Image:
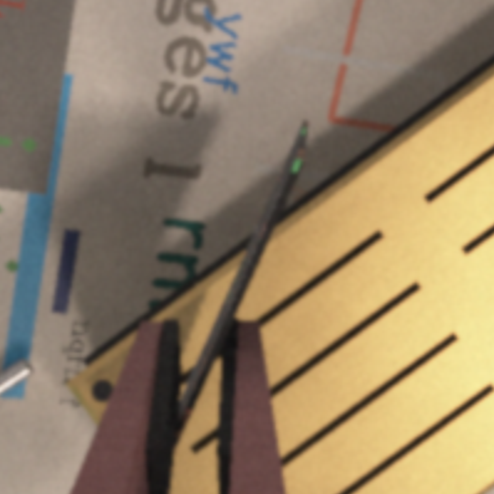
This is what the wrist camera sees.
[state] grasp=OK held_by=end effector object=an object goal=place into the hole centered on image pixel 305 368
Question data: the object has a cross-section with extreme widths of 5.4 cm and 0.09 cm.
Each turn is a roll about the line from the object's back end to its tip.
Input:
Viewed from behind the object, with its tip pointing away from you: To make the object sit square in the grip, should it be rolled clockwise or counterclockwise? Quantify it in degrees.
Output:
25° counterclockwise
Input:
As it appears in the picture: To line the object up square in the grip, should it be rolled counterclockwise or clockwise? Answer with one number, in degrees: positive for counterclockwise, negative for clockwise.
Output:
+25
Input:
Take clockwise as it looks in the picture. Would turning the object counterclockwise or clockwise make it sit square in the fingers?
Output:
Counterclockwise
